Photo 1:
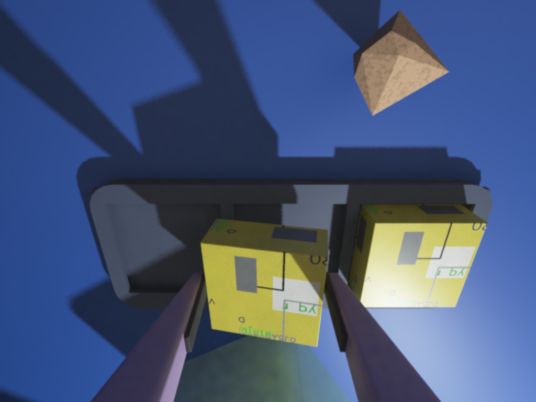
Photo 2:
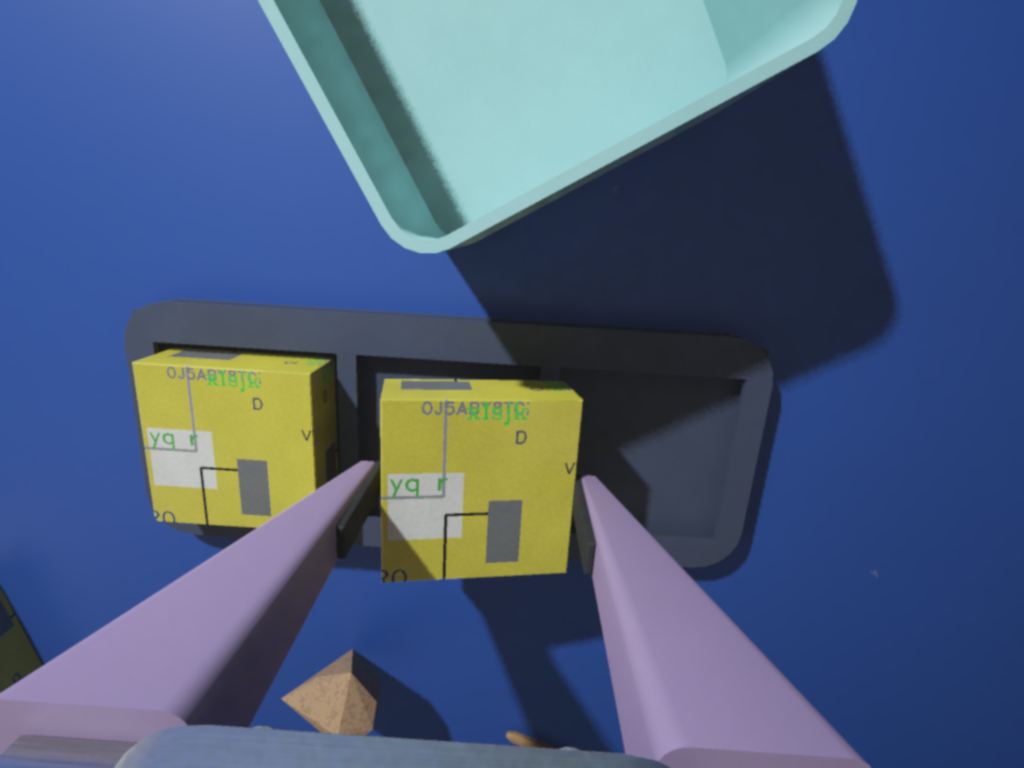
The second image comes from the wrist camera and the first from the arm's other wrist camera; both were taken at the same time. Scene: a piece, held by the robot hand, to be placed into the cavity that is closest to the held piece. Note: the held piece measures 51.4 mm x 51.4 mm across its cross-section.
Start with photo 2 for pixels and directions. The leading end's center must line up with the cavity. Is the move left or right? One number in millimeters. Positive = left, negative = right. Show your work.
Leading end at [472, 462], cavity at [445, 446]
Gap along the axis ≈ 12.5 mm
Pushed straight in, it lands at [476, 446]
Its miss has a component of 29.2 px right
Scale that way ≈ 3.1 px/mm
Offset = 29.2 / 3.1 = 9.4 mm
=> +9.4
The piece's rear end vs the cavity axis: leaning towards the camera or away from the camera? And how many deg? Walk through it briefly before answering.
Leading end at [472, 462]
20 mm back along its center line: [480, 492]
If it were straight, that would be at [466, 494]
The difference has a component of 4.8 px towards the camera
At about 3.42 px/mm, that's 4.8 / 3.42 = 1.4 mm
Its rear end leans asin(1.4 / 20) = 4° that way, so its leading end points away from the camera
=> 4° towards
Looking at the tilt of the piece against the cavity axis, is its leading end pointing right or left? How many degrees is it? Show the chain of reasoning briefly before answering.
Leading end at [472, 462]
20 mm back along its center line: [480, 492]
If it were straight, that would be at [466, 494]
The difference has a component of 13.8 px right
At about 3.78 px/mm, that's 13.8 / 3.78 = 3.7 mm
Its rear end leans asin(3.7 / 20) = 11° that way, so its leading end points left
=> 11° left
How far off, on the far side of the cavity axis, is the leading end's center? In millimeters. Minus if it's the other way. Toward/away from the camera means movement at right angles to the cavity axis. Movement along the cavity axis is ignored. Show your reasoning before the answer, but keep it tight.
Photo 2: leading end at [472, 462], cavity at [445, 446]
Photo 1: leading end at [270, 267], cavity at [288, 251]
Let g be the gap along the axis, d the offset away from photo 2's camera, and s the offset to the right in photo 2
s ≈ 9.4 mm
In photo 2 it looks 1.9 mm out along the axis: 0.41 g + 0.91 d - 0.06 s = 1.9
In photo 1 it looks 6.7 mm out along the axis: 0.58 g - 0.76 d - 0.29 s = 6.7
Solving: g = 12.4 mm, d = -2.9 mm
=> -2.9
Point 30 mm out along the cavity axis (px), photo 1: [293, 291]
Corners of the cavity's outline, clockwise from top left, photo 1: [232, 203], [348, 203], [335, 292], [237, 292]
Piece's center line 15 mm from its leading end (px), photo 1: [264, 289]
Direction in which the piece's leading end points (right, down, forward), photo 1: [0.19, -0.44, 0.88]
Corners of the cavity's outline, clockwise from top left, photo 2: [355, 354], [541, 366], [528, 530], [359, 519]
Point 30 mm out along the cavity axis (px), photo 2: [430, 490]
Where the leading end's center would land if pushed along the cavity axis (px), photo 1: [269, 253]
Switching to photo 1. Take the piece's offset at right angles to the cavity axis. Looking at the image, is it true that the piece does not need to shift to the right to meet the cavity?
No
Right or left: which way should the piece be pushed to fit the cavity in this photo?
It should be pushed to the right.
